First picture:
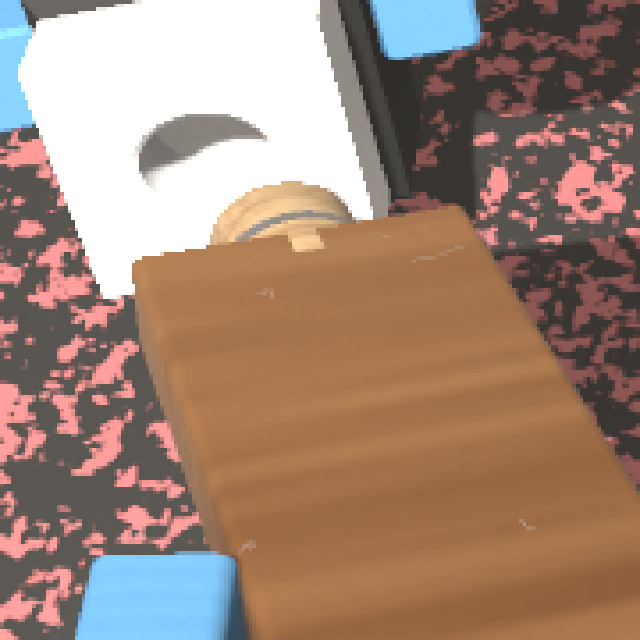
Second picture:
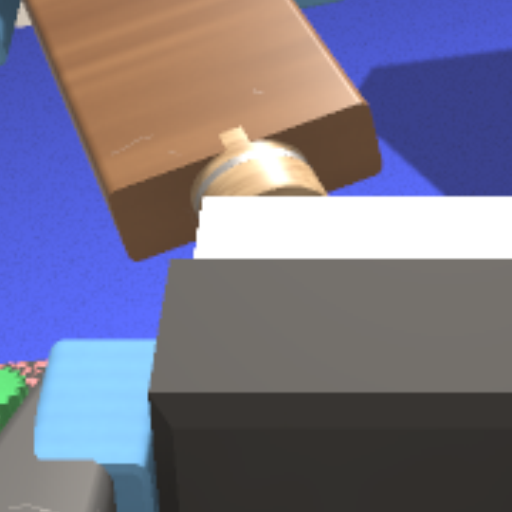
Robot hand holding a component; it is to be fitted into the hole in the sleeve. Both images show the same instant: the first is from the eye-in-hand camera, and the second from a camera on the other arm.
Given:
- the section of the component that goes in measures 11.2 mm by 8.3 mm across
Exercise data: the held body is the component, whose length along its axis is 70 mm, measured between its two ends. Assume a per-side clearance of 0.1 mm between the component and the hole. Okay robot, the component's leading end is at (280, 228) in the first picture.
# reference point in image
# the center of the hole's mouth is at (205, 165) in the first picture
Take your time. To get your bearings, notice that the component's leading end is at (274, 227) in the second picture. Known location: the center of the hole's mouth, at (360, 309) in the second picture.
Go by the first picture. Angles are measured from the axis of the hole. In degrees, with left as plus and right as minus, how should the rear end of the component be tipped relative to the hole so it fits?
+17°
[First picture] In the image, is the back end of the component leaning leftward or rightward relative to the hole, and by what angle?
Rightward, 17°
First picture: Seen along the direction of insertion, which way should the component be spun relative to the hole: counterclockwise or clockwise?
It should be spun counterclockwise.
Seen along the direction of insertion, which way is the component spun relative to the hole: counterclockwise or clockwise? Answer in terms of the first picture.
It's spun clockwise.
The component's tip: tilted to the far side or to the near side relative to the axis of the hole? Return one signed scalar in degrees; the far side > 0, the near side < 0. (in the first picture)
8
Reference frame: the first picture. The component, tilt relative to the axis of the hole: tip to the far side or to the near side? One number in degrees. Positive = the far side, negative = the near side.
8
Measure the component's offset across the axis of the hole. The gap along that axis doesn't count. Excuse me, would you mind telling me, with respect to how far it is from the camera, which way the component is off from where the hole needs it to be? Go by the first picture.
Too near the camera
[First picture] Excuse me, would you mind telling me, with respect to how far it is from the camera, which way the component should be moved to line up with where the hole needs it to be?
Farther from the camera
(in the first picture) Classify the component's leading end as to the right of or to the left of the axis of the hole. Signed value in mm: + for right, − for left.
6.8
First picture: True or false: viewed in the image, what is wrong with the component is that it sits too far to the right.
True
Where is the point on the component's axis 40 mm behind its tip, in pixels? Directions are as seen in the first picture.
(421, 526)
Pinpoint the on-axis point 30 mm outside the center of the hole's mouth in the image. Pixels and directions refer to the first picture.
(151, 382)
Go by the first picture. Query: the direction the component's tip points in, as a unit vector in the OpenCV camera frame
[-0.29, -0.57, 0.77]
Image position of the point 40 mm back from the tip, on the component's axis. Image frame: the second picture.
(167, 34)
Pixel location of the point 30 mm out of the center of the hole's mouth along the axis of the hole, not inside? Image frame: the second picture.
(362, 125)
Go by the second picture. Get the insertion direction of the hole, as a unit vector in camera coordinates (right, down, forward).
[0.00, 0.59, -0.81]
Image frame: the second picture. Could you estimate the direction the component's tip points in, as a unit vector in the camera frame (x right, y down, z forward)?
[0.32, 0.55, -0.77]
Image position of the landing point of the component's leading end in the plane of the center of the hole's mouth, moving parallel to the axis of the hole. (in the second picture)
(267, 309)
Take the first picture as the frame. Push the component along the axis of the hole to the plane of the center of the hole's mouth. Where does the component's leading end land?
(295, 148)
